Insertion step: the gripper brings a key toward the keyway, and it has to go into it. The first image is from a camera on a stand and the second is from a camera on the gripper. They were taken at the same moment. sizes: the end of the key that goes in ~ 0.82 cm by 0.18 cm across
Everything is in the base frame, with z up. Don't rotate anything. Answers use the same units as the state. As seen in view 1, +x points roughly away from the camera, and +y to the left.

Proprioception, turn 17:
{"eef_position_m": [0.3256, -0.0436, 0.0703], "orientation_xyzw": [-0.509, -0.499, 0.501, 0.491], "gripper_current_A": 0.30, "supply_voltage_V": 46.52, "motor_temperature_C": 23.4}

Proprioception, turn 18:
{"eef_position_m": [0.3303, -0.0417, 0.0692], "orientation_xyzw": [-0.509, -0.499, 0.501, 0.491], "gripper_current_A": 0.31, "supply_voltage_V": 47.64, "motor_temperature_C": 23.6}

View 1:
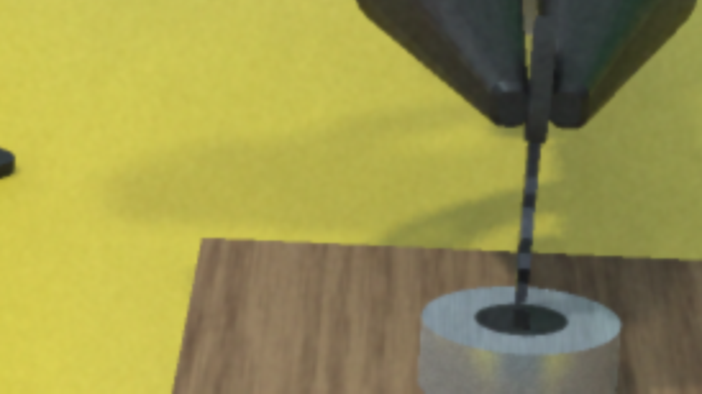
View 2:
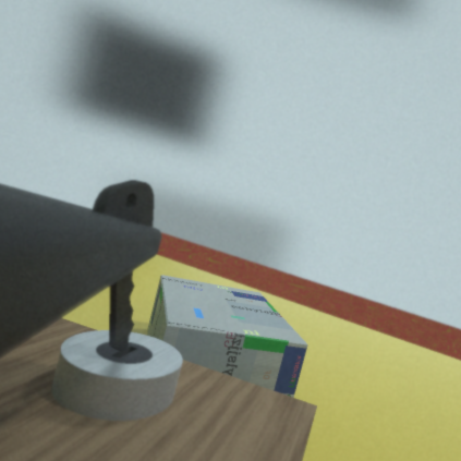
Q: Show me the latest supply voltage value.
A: 47.64 V
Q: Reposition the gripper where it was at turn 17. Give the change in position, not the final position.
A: [-0.0047, -0.0019, 0.0011]
